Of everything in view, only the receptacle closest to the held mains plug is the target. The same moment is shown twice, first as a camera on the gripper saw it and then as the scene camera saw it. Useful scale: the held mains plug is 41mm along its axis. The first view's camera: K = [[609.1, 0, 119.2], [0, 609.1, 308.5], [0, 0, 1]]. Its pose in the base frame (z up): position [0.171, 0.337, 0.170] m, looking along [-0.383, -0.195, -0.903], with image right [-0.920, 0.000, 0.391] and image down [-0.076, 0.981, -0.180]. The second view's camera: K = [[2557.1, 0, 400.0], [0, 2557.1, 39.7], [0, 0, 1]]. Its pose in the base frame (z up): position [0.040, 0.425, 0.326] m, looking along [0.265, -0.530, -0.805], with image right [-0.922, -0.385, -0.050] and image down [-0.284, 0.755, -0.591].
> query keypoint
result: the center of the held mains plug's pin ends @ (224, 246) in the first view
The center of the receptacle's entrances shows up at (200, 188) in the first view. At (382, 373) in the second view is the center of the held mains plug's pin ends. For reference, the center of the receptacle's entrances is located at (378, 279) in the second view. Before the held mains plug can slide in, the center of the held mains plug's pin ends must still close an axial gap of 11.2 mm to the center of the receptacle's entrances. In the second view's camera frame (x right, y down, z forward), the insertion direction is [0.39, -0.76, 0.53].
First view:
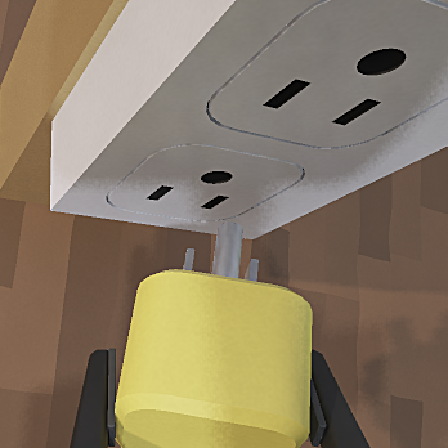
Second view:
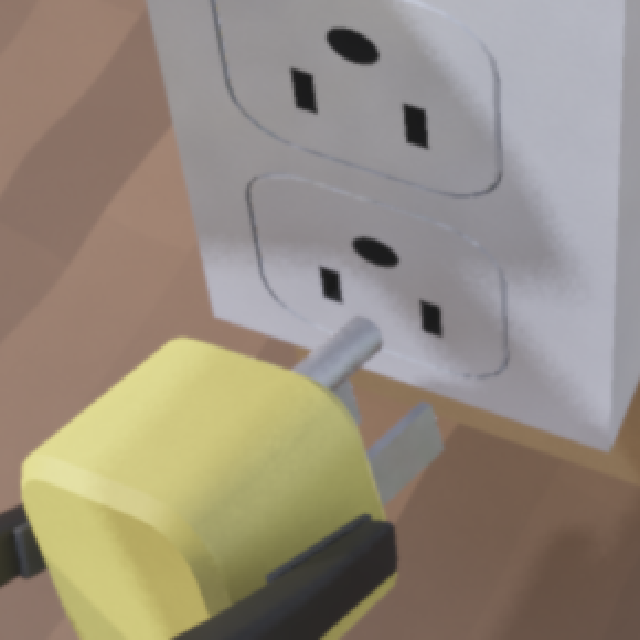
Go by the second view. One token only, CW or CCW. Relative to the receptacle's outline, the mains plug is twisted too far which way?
CCW
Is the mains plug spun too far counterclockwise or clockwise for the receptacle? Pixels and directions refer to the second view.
Counterclockwise
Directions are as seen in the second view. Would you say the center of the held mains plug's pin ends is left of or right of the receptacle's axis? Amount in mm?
right, 5 mm
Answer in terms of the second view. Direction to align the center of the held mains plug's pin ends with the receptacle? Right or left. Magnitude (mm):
left, 5 mm
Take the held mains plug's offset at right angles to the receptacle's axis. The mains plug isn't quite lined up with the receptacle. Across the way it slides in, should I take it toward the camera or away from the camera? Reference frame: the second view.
away
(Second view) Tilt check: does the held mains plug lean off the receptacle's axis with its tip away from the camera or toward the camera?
away
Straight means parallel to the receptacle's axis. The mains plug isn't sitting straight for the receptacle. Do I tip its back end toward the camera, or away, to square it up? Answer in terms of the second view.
Away
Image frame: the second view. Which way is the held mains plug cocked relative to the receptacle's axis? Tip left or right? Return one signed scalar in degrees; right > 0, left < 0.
19.7
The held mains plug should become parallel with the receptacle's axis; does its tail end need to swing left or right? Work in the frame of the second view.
right
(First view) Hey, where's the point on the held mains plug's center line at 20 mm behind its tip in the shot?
(214, 335)
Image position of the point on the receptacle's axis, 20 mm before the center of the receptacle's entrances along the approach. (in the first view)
(203, 288)
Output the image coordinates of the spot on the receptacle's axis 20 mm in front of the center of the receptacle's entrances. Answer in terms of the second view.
(308, 424)
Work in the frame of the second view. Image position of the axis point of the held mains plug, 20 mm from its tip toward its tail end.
(263, 479)
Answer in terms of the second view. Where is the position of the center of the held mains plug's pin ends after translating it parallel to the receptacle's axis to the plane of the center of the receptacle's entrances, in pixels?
(420, 293)
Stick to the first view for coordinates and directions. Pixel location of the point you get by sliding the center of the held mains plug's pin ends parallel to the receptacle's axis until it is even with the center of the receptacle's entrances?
(222, 192)
